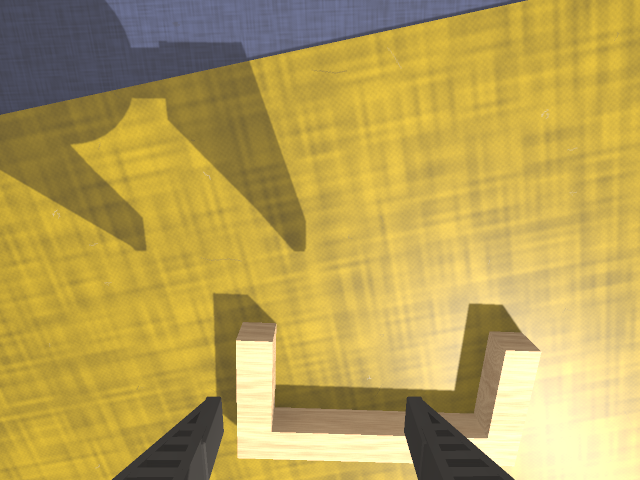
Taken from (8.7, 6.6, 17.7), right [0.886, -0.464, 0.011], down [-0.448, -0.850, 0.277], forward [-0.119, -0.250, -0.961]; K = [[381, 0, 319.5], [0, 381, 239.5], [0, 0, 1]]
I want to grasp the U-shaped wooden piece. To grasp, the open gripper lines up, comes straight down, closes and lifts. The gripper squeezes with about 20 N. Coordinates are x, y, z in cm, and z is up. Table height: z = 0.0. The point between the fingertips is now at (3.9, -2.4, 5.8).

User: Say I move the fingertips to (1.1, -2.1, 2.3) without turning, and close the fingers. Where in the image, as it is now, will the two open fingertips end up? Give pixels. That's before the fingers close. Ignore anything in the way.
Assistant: (186, 378) and (331, 378)

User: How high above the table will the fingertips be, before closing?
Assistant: 2.3 cm

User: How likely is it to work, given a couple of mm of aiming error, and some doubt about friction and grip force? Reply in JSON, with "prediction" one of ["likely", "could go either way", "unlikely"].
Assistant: {"prediction": "unlikely"}
